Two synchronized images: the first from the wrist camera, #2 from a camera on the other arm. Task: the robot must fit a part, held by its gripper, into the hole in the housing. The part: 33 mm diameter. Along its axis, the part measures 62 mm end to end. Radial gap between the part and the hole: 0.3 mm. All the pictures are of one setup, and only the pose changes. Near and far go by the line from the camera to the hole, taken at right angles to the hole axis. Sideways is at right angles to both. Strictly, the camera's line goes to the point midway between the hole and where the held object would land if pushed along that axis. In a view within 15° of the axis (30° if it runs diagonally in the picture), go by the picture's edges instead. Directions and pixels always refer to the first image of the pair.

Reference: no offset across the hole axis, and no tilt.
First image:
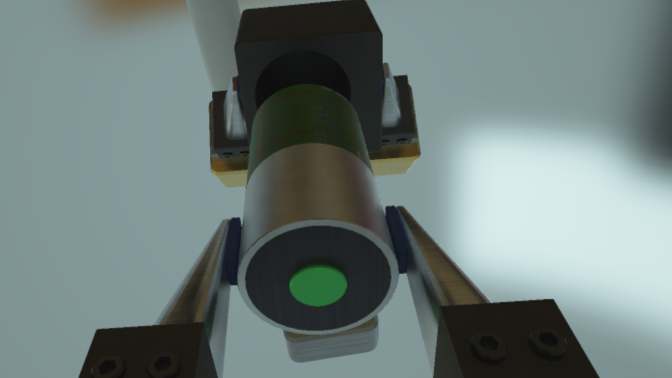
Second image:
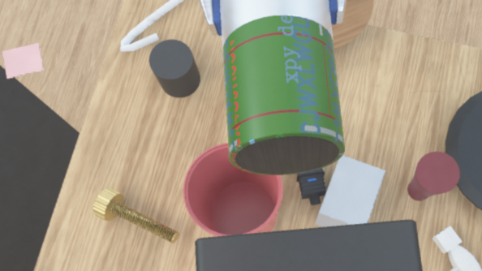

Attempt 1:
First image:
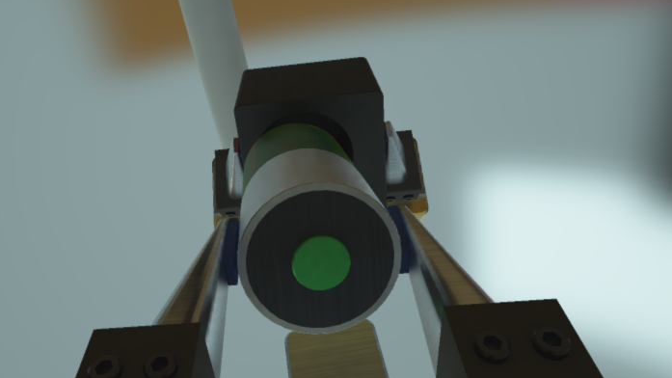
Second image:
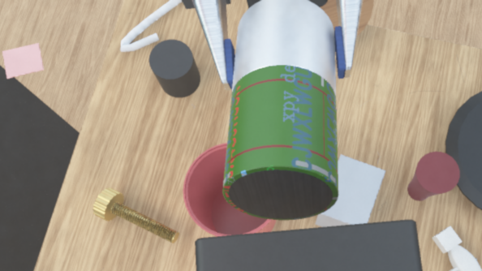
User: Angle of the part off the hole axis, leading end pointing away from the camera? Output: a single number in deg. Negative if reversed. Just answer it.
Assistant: 13
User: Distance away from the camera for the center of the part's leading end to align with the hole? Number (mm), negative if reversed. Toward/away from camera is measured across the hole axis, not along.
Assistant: 1.9
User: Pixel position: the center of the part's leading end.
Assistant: (296, 174)
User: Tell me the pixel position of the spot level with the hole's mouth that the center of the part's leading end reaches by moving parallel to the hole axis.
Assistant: (295, 152)

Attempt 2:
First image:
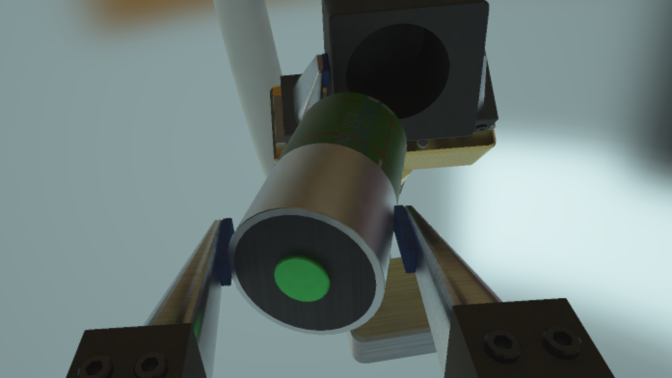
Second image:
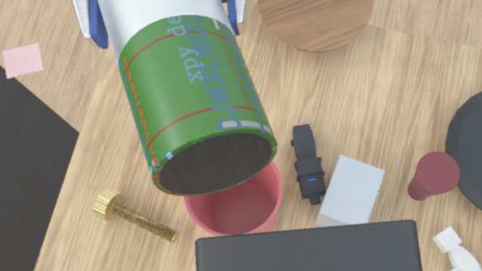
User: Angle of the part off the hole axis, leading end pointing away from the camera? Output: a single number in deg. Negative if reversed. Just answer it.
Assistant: 9
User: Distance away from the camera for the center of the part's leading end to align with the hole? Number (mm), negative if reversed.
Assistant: -6.5
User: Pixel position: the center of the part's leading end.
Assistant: (351, 142)
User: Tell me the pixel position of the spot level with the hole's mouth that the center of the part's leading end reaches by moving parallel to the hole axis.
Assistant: (344, 112)
